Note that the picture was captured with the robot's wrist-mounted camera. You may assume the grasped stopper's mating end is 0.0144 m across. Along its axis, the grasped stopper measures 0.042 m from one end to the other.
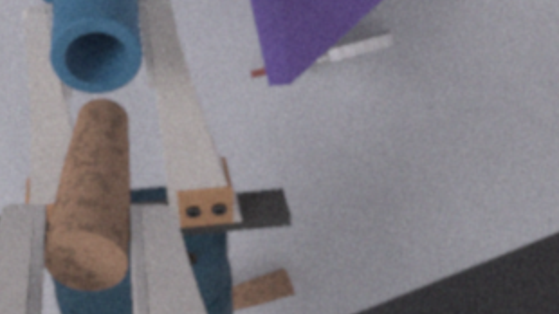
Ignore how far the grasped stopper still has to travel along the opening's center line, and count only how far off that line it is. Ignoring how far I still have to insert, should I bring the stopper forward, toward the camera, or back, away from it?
I should bring it forward.
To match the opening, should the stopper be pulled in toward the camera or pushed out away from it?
Pulled in
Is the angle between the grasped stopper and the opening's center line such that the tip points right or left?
right
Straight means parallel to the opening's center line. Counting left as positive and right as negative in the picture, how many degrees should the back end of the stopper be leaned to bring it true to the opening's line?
-5°
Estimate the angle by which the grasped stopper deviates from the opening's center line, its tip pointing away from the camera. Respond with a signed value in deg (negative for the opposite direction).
3
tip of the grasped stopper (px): (103, 119)
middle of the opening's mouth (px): (96, 58)
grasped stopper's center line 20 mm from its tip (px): (95, 179)
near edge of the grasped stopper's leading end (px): (102, 98)
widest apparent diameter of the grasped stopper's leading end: 51 px
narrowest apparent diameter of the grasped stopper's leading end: 40 px
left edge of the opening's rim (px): (64, 59)
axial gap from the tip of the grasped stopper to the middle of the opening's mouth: 8.1 mm
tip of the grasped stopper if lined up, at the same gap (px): (96, 80)
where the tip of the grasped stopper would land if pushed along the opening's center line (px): (102, 96)
